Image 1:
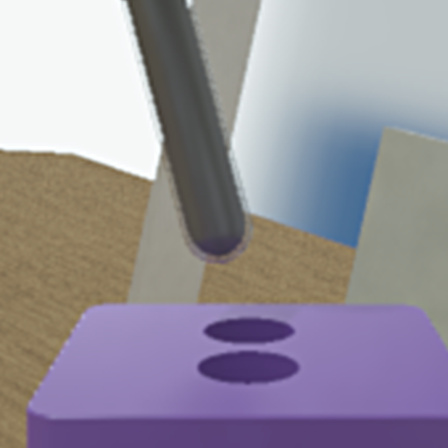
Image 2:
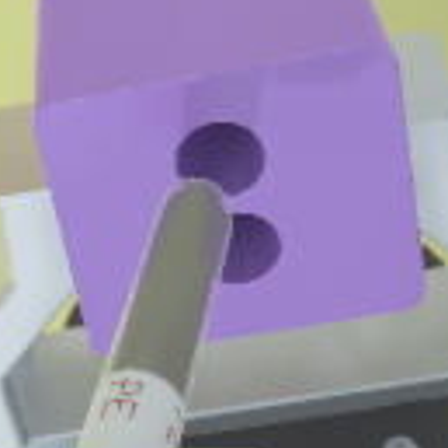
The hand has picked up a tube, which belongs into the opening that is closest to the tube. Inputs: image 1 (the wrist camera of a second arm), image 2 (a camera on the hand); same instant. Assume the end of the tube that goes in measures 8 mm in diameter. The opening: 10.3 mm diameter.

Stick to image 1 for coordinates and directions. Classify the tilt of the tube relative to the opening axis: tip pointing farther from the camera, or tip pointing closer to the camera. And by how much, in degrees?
closer, 3°
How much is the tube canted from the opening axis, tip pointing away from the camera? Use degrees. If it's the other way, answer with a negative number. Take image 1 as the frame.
-3
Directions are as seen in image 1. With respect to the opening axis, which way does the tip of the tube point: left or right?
right
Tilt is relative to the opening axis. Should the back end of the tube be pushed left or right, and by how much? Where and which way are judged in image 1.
Right, 15°
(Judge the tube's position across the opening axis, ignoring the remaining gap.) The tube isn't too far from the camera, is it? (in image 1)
Yes, it is.
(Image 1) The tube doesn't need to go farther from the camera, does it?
No, it doesn't.
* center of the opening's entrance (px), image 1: [249, 330]
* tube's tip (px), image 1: [226, 261]
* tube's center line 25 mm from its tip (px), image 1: [169, 48]
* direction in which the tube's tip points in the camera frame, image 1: [0.26, 0.97, -0.01]
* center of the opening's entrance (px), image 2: [220, 160]
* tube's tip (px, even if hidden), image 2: [202, 194]
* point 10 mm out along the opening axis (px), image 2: [230, 214]
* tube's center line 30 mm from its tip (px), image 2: [144, 392]
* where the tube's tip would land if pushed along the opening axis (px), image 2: [195, 154]
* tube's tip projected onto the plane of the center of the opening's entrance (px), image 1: [226, 326]
